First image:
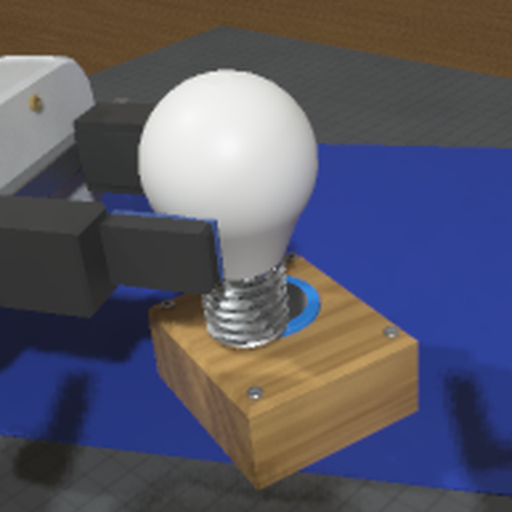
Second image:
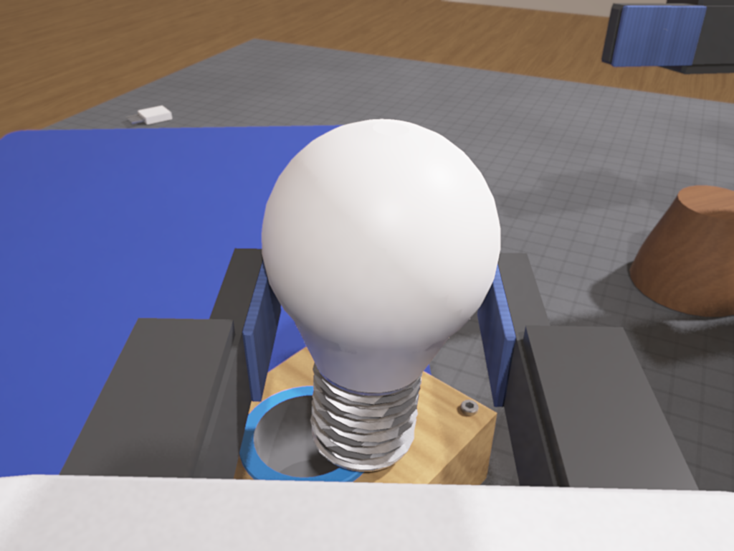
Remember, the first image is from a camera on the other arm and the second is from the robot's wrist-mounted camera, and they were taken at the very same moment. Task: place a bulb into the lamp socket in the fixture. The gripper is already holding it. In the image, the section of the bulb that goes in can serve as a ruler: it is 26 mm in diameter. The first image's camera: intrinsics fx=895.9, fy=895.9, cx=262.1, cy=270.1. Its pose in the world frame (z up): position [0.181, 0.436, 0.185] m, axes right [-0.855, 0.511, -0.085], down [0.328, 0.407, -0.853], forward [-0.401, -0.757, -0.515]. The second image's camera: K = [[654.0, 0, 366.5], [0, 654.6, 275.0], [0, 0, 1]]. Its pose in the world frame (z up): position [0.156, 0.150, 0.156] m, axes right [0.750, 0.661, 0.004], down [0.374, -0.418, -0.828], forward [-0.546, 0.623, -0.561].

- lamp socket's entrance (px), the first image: (264, 302)
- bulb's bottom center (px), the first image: (248, 323)
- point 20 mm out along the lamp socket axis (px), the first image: (259, 247)
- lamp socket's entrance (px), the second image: (308, 433)
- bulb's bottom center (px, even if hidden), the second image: (361, 433)
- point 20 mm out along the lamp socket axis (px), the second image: (304, 374)
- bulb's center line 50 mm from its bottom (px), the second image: (378, 263)
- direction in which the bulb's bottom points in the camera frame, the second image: [-0.07, 0.84, 0.54]
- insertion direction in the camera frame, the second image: [0.00, 0.83, 0.56]
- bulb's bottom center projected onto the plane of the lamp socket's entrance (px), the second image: (361, 436)
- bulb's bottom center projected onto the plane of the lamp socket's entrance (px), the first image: (248, 326)

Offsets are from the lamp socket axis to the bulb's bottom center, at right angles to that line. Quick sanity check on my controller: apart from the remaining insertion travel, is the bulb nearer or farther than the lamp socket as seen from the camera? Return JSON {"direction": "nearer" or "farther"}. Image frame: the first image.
{"direction": "nearer"}

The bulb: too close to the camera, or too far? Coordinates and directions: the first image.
Too close

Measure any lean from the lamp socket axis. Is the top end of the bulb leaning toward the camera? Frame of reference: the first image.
Yes

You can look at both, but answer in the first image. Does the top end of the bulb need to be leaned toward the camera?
No

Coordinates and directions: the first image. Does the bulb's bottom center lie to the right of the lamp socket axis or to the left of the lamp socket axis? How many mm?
left, 5.8 mm
